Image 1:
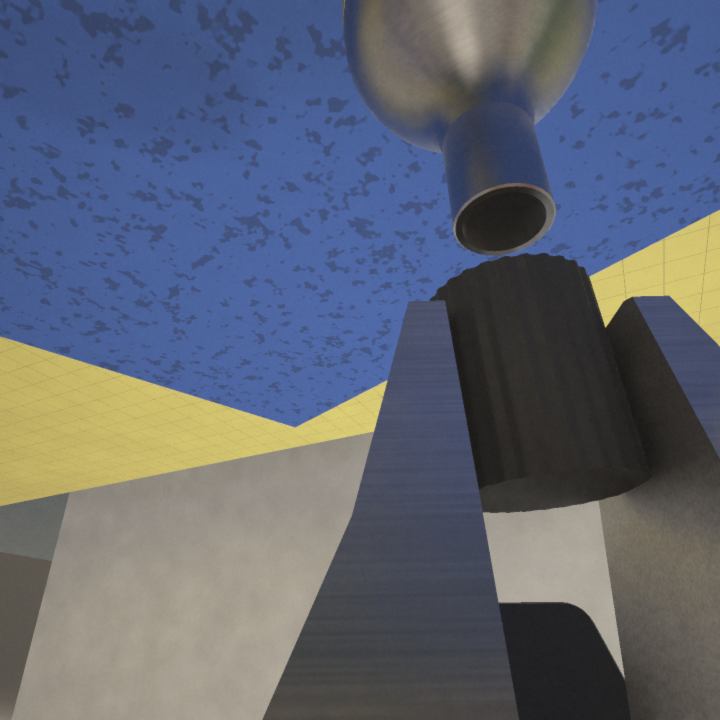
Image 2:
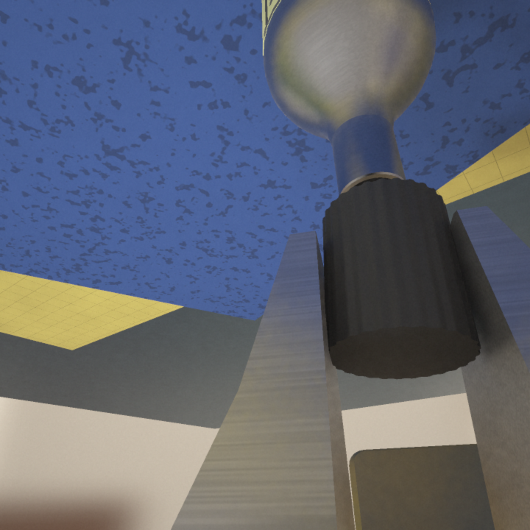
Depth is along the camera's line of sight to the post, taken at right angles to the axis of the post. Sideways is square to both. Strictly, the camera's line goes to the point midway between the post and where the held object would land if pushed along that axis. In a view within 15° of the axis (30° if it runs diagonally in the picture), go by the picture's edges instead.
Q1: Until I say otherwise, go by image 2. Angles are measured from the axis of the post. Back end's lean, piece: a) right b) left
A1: b

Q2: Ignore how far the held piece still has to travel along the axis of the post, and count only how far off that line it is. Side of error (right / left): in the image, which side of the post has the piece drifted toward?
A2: Right

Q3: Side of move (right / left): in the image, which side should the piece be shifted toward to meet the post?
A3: Left

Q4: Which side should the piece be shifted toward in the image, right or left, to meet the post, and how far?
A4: Left, 1 mm

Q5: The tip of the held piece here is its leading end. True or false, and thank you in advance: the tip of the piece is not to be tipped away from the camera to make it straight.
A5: True

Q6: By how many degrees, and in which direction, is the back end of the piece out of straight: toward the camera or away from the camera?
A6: 4°, toward the camera

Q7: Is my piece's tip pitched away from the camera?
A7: Yes.

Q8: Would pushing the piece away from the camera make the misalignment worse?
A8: No
